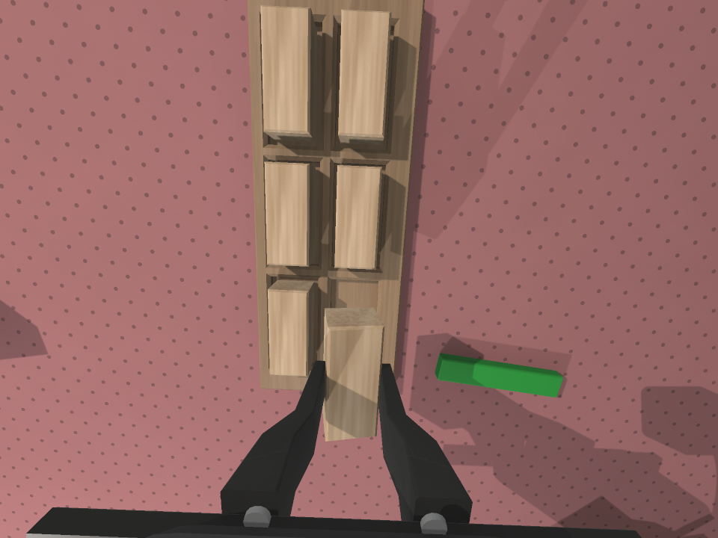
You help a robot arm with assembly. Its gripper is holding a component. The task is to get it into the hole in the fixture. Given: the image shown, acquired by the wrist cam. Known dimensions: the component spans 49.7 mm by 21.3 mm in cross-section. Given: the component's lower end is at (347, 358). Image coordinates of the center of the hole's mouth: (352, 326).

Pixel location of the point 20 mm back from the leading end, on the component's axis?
(354, 386)
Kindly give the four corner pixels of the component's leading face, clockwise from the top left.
(326, 309), (370, 308), (365, 402), (324, 406)
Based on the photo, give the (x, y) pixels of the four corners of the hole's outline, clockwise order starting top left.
(330, 279), (378, 282), (373, 370), (328, 368)
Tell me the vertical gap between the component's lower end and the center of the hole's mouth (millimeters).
39.1 mm
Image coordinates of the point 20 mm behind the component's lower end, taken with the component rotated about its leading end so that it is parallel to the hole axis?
(344, 385)
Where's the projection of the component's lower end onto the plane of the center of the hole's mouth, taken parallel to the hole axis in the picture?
(349, 323)
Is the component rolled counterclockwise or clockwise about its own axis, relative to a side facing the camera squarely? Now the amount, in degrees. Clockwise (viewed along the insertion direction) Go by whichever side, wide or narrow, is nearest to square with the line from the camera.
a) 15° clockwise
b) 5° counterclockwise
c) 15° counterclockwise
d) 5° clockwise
a
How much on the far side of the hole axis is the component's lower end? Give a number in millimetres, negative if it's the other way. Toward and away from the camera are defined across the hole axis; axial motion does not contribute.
-1.8
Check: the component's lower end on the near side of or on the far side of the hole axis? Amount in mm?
Near side, 1.8 mm
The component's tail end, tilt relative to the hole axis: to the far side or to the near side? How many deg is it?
0°
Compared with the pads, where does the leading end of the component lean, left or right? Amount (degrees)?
Left, 10°
